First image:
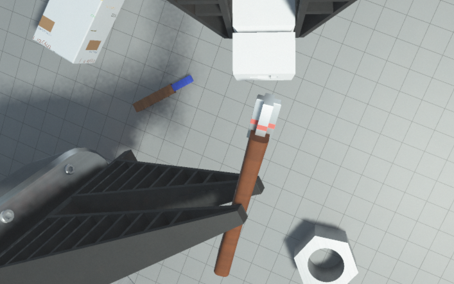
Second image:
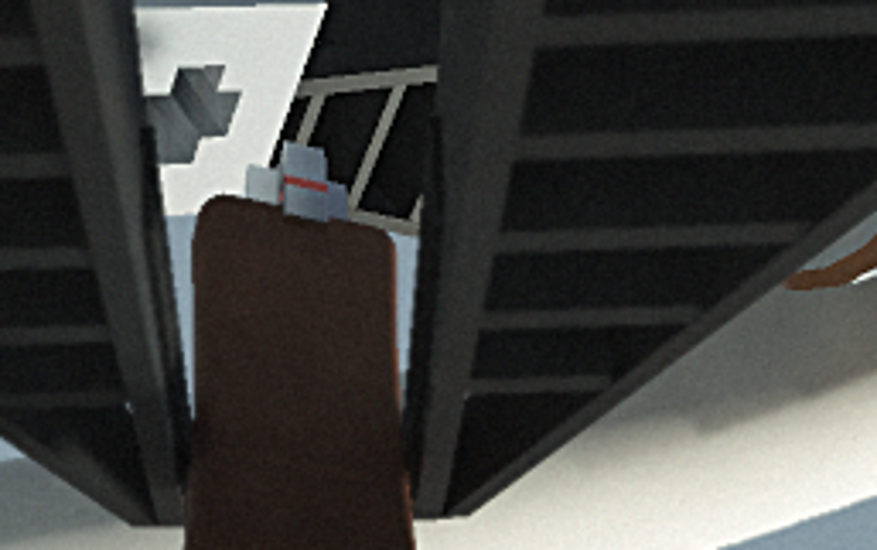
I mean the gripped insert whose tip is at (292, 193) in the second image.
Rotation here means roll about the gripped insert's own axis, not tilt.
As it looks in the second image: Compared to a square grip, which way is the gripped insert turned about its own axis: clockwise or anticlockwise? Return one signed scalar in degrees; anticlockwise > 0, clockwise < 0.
-15
